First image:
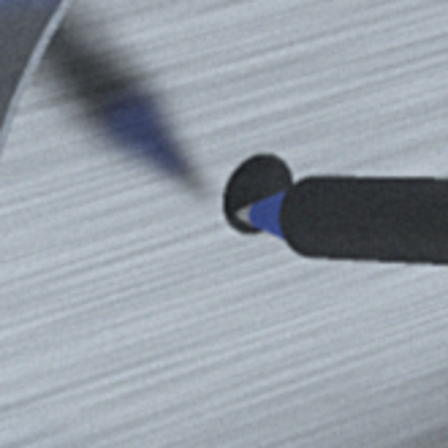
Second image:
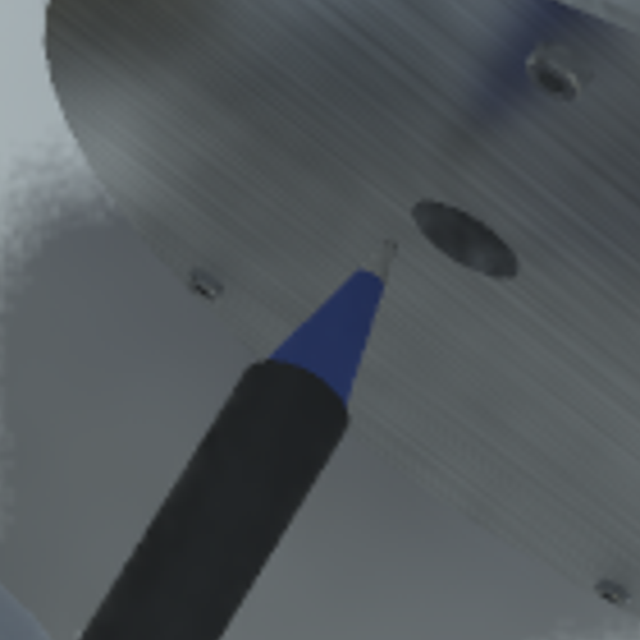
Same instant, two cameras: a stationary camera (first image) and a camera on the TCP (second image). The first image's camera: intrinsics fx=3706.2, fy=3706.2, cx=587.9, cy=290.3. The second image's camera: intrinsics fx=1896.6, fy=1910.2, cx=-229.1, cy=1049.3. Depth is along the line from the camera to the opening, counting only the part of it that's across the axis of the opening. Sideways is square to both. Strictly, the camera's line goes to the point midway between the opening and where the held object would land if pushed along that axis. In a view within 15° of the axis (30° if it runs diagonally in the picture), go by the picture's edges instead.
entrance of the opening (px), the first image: (258, 194)
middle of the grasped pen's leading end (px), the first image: (241, 214)
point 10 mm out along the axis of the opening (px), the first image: (307, 220)
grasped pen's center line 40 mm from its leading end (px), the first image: (432, 221)
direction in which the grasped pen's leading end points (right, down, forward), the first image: [-0.59, -0.03, 0.81]
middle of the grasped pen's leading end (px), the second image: (391, 243)
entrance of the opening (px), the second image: (465, 240)
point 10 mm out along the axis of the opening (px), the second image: (390, 348)
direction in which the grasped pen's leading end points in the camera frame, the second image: [0.53, -0.84, 0.13]
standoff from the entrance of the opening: 4 mm
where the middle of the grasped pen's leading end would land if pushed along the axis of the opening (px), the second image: (418, 204)
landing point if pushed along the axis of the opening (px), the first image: (223, 205)
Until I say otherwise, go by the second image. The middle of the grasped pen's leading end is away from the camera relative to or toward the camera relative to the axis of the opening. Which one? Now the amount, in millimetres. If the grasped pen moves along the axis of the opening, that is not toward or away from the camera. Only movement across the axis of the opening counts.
toward, 1 mm
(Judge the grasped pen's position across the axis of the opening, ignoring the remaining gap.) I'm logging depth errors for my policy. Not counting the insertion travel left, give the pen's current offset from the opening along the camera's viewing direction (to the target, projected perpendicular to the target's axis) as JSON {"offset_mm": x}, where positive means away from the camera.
{"offset_mm": -1}
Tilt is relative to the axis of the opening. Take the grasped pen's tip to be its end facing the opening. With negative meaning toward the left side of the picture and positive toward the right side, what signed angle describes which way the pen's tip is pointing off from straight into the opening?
-3°
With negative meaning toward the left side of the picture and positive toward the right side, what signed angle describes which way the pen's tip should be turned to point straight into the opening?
+3°
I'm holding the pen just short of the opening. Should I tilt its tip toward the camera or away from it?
Toward the camera.
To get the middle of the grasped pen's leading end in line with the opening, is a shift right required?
yes
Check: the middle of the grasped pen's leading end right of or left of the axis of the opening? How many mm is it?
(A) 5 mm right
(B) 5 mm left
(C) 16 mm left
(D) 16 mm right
B
